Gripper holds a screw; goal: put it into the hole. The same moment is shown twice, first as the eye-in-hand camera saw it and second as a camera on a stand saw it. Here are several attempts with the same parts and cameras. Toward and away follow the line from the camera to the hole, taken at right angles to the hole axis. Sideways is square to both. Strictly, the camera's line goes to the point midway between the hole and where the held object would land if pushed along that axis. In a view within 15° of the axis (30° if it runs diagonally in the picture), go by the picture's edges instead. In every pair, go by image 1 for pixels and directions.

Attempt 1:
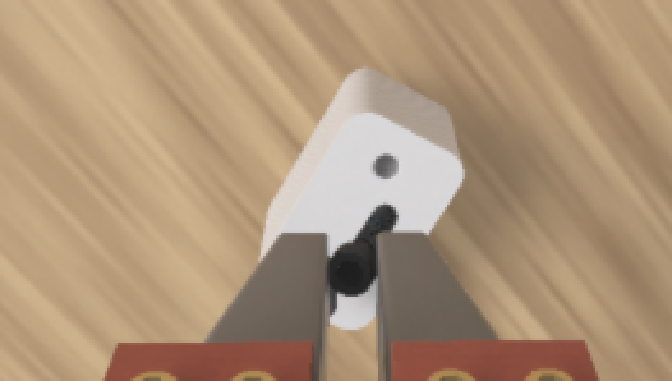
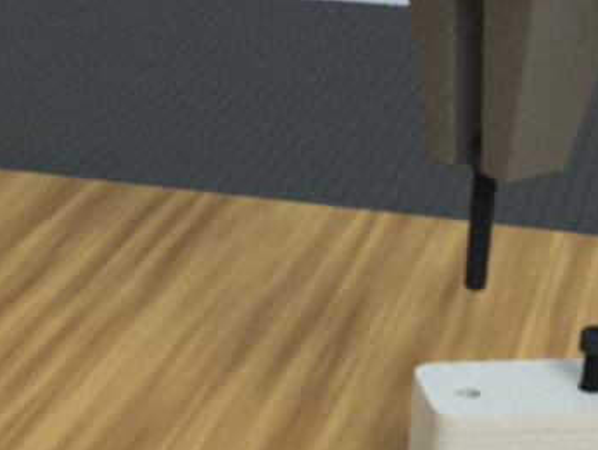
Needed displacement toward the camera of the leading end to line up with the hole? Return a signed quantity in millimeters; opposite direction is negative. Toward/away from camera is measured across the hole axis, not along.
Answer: -1
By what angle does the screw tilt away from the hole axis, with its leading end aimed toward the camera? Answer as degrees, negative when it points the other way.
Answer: -12.5
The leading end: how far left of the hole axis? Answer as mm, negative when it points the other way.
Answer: 1
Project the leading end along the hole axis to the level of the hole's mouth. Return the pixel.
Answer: [382, 160]
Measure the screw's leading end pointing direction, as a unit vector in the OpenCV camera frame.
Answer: [0.15, -0.14, 0.98]

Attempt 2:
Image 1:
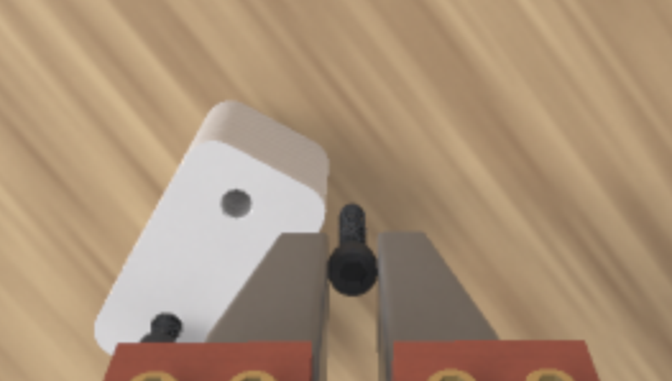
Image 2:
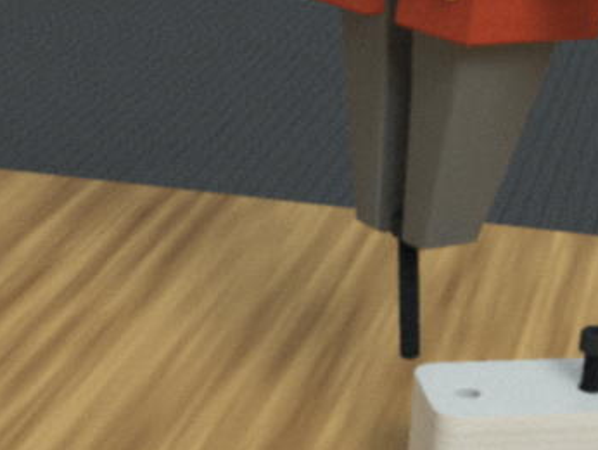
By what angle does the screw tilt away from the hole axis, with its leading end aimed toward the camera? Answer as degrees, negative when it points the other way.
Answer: -6.3
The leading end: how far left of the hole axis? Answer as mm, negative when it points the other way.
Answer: -17
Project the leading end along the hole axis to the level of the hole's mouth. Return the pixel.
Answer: [352, 214]
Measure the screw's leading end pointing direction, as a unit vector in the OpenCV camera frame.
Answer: [-0.04, -0.14, 0.99]

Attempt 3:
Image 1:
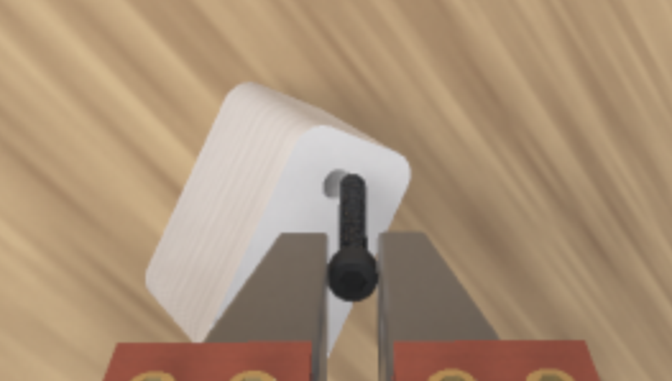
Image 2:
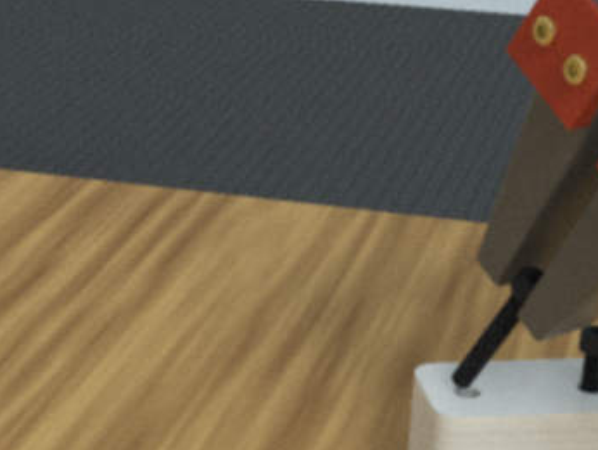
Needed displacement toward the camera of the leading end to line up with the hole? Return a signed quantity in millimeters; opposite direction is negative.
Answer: 1
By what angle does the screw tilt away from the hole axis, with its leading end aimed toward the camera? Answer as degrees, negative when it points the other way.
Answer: -24.3
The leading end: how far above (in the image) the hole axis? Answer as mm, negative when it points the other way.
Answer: 1
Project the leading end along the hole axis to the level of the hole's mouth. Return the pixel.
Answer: [347, 181]
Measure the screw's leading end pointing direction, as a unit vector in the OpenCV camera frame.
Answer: [-0.03, -0.34, 0.94]

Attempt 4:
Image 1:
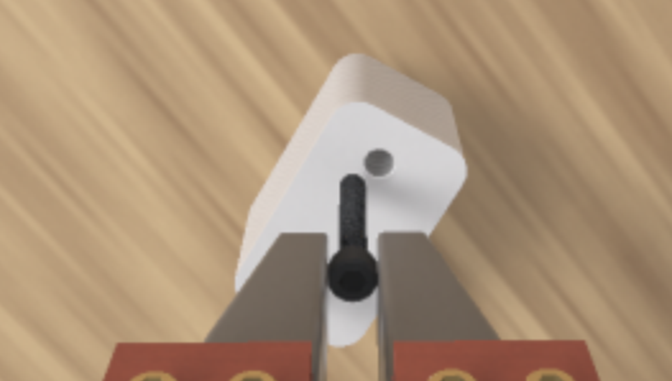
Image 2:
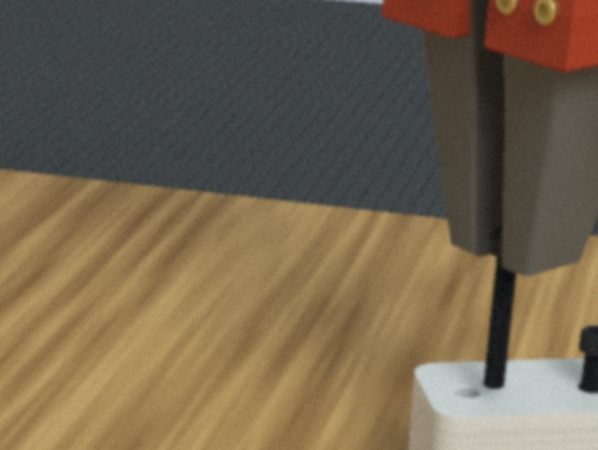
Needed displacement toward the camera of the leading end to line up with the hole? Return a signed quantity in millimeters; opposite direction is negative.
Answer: 2
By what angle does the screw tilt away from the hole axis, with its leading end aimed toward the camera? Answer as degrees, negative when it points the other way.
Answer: 0.0
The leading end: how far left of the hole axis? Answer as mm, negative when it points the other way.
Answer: 4
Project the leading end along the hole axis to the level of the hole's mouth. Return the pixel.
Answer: [352, 178]
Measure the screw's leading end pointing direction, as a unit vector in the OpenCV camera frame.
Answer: [-0.03, -0.34, 0.94]

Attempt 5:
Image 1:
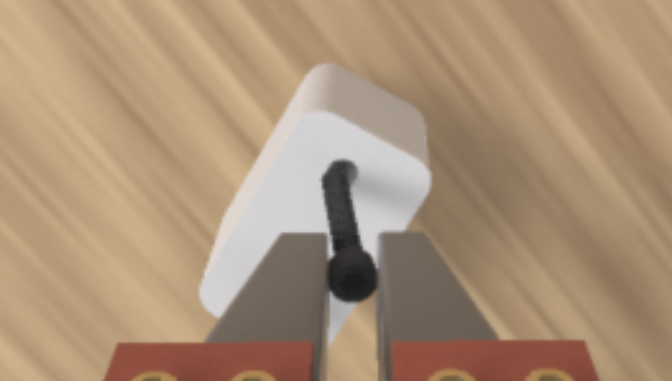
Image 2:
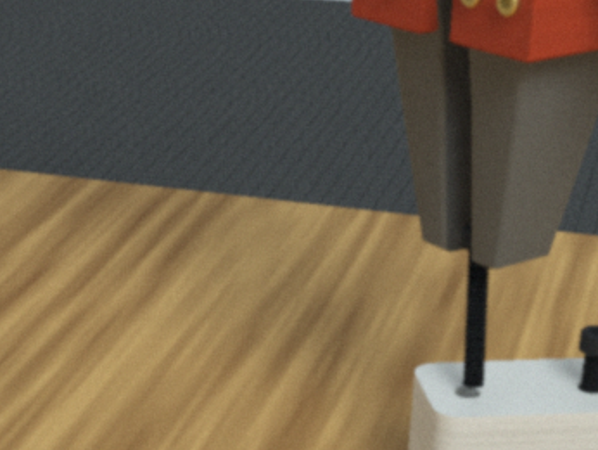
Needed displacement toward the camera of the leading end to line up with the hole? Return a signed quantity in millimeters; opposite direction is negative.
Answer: 0
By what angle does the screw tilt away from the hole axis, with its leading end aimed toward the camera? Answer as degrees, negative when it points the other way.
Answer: 2.5
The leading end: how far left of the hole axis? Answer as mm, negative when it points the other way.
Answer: 1
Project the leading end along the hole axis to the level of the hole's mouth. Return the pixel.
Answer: [334, 174]
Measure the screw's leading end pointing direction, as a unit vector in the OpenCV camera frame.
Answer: [-0.13, -0.37, 0.92]

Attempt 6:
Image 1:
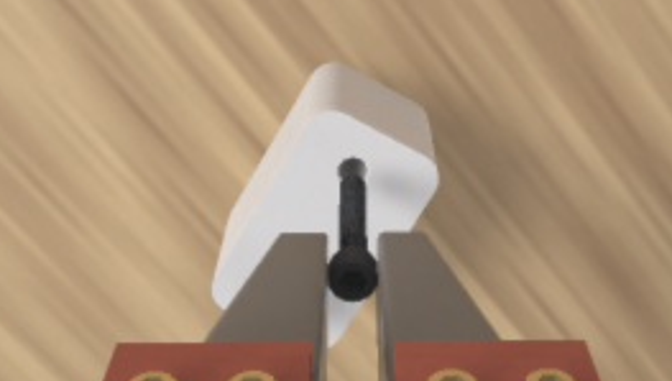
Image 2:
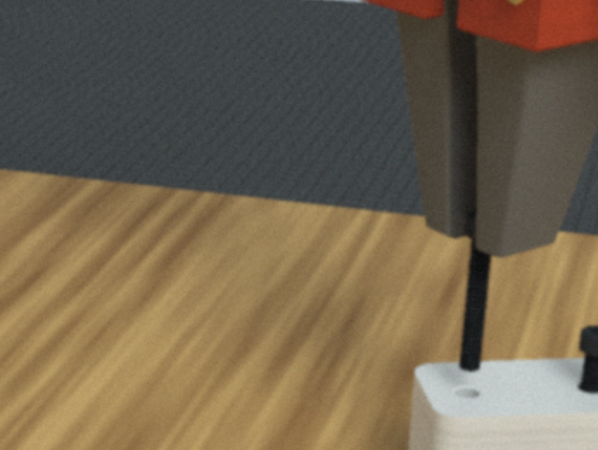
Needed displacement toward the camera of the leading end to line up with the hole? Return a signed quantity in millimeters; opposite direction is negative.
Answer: 0
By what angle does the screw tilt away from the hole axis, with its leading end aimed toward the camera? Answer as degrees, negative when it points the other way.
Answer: 0.0
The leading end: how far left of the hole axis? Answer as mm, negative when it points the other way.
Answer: 0
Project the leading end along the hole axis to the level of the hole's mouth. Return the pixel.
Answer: [352, 171]
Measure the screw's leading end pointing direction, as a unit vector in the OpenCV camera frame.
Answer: [-0.03, -0.34, 0.94]
